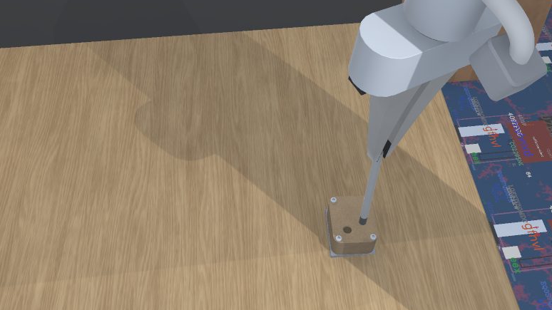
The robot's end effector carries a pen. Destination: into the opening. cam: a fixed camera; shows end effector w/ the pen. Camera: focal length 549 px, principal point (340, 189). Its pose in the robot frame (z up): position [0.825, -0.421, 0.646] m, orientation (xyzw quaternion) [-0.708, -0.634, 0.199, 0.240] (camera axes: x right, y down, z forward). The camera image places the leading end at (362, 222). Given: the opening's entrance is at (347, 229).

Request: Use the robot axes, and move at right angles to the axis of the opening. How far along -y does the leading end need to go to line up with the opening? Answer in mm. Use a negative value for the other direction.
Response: 15
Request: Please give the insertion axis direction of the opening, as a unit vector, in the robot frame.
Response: [0.00, -0.09, -1.00]
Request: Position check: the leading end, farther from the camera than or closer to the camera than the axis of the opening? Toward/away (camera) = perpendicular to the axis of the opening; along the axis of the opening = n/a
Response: Farther
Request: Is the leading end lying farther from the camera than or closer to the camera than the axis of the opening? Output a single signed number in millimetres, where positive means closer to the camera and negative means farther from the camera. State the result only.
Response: -8
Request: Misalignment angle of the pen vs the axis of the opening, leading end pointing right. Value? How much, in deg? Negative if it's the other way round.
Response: 1
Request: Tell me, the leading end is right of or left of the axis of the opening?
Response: Right
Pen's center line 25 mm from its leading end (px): (365, 208)
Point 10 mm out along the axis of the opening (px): (348, 224)
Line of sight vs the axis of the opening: 34°
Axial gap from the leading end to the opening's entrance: 8 mm
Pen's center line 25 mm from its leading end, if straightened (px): (366, 209)
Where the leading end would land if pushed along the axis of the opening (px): (361, 226)
